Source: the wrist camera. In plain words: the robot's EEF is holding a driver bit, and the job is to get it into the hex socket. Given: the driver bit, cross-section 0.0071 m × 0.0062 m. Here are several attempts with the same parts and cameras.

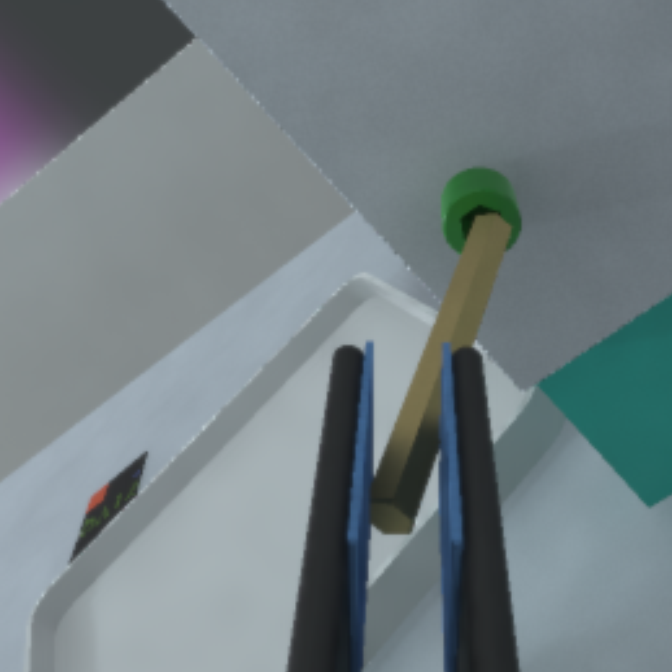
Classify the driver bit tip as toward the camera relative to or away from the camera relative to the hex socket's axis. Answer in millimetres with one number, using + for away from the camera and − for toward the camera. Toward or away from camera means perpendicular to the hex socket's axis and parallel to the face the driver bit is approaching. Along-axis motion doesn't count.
-0.3

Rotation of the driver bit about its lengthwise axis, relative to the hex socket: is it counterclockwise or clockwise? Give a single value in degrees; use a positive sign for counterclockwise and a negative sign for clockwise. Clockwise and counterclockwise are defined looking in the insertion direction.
-21

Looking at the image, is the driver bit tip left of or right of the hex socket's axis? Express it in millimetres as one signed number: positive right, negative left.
1.6
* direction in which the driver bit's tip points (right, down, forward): [0.28, -0.50, 0.82]

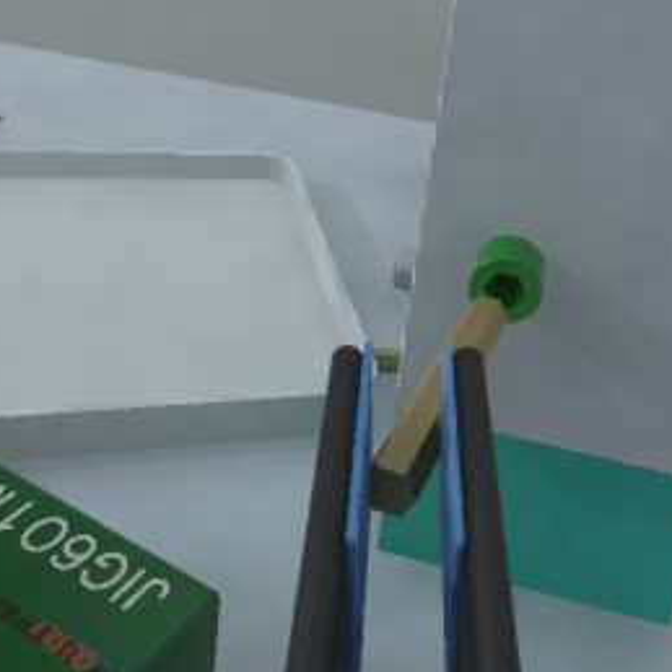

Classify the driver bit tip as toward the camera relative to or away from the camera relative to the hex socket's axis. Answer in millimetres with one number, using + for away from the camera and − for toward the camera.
-0.1

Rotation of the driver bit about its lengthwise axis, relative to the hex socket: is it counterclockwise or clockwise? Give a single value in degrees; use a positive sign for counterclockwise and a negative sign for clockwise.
1

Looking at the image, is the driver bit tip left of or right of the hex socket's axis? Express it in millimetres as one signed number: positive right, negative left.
-2.1
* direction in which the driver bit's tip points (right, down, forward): [0.27, -0.15, 0.95]

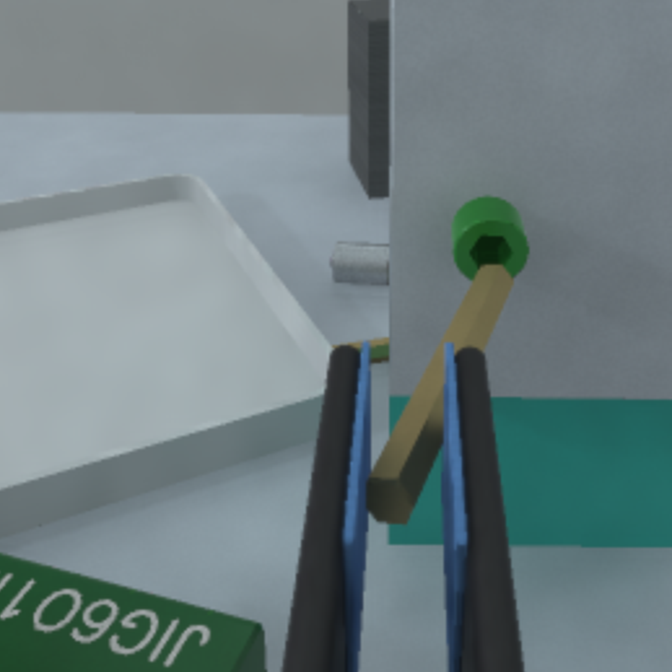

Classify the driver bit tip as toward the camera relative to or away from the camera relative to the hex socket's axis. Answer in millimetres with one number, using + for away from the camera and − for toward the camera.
1.3

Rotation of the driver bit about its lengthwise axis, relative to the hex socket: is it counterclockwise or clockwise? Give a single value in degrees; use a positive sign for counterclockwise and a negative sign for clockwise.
11
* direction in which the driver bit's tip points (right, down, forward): [0.30, -0.29, 0.91]

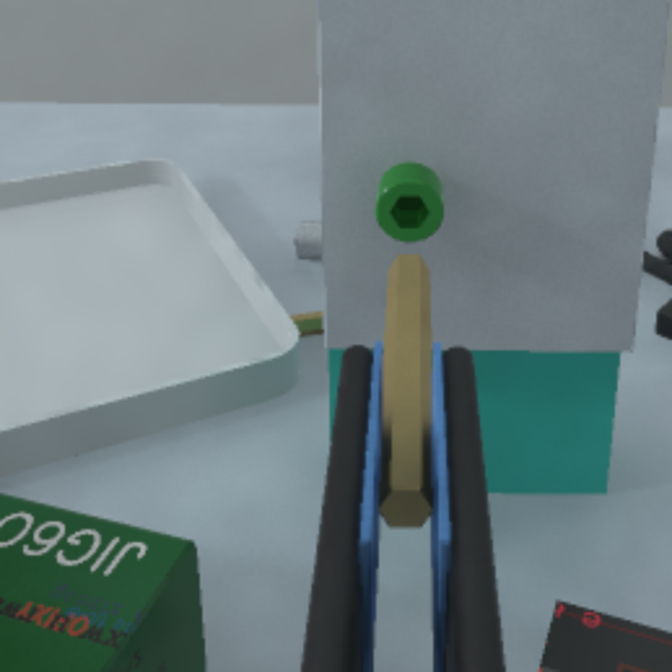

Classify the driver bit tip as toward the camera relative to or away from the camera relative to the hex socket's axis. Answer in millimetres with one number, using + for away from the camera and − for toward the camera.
0.0

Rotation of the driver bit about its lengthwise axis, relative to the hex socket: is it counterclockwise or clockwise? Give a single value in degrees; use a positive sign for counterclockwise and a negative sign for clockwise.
0

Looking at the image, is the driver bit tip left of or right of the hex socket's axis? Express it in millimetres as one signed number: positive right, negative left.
0.0
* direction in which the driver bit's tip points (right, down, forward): [0.00, -0.33, 0.94]
